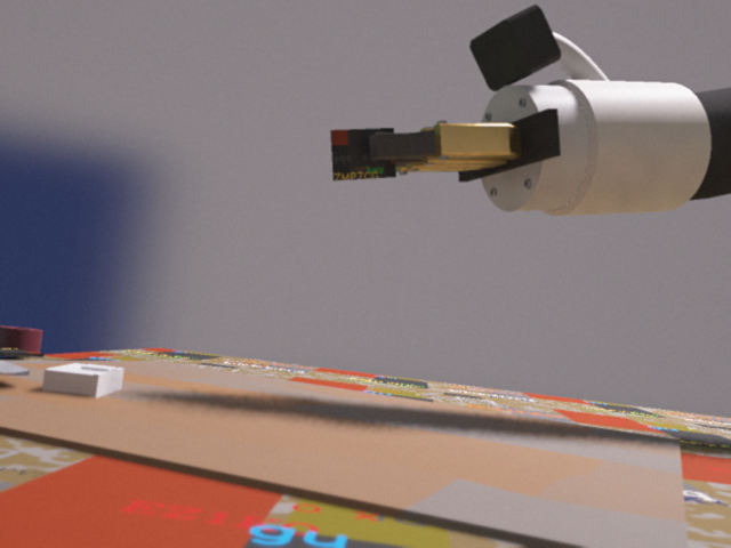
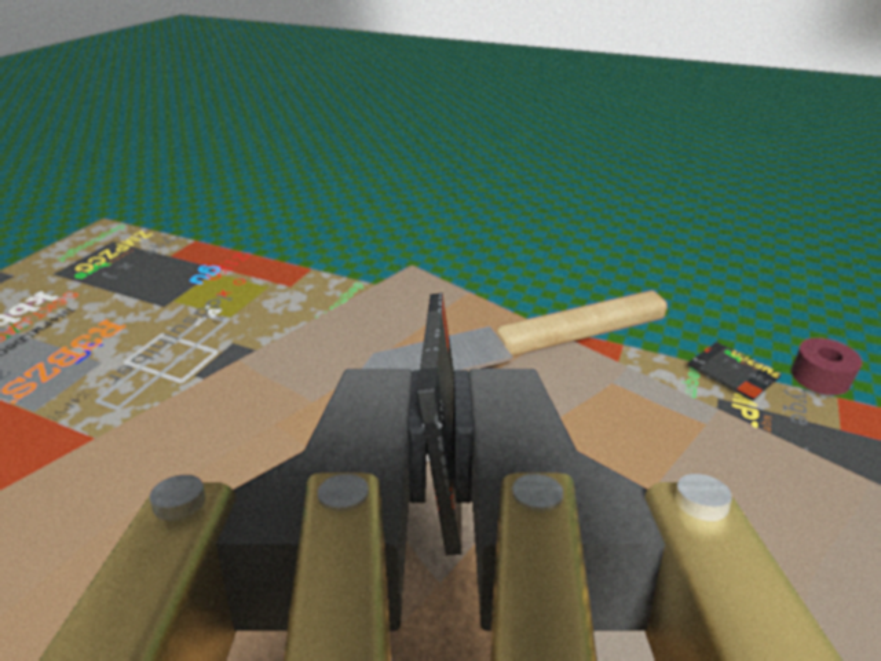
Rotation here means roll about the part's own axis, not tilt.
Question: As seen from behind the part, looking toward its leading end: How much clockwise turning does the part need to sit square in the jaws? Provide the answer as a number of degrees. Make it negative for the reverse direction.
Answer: 8

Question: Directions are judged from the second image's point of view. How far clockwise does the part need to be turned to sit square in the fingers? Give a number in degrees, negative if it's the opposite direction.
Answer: 8

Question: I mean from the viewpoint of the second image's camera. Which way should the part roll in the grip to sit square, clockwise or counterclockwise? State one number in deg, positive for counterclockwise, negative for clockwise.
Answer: -8
